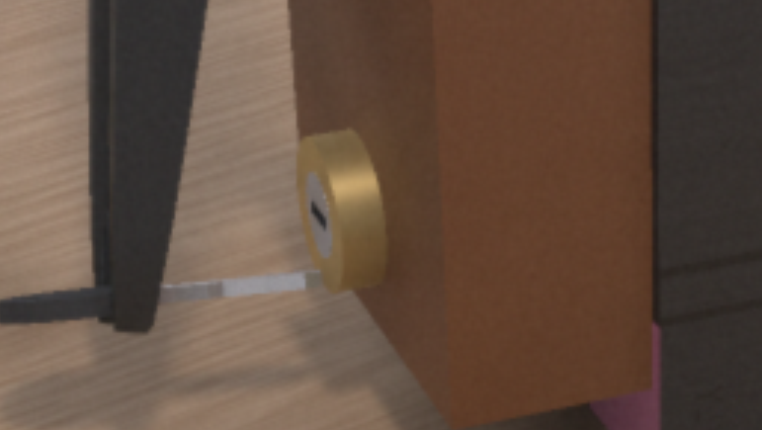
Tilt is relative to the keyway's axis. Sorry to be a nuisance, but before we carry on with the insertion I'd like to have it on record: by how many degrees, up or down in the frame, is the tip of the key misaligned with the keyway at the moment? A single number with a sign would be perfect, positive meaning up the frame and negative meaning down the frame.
-5°
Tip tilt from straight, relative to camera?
8° toward the camera.
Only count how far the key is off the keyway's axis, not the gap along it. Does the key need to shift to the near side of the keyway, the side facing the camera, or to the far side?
near
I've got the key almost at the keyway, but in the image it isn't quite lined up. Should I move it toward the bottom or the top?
top
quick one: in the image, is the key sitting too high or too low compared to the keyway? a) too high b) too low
b
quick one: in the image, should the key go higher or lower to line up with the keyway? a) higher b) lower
a
